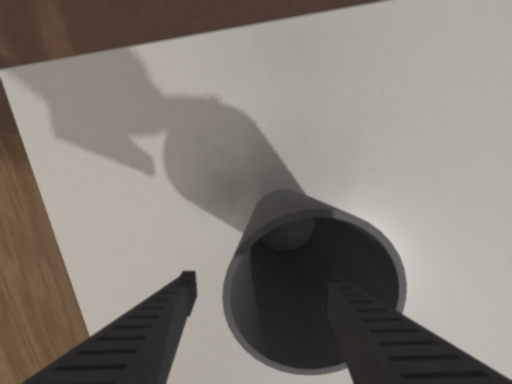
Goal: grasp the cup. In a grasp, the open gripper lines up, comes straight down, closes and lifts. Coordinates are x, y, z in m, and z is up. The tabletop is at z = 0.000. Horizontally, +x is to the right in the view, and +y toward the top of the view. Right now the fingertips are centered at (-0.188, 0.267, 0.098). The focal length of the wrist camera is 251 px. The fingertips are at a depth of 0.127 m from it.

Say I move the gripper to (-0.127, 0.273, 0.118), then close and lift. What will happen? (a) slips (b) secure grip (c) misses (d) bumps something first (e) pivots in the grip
c

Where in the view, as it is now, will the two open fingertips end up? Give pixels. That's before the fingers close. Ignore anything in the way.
(332, 295) and (472, 291)

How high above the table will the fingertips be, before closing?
0.118 m

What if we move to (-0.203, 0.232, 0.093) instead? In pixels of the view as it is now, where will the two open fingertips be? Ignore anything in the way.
(175, 335) and (283, 332)

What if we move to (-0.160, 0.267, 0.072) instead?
(253, 259) and (352, 256)

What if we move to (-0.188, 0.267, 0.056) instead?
(210, 248) and (300, 245)

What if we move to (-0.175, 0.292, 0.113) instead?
(218, 249) and (358, 245)

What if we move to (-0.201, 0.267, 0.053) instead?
(192, 246) and (280, 243)

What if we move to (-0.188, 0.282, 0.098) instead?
(195, 255) and (317, 251)
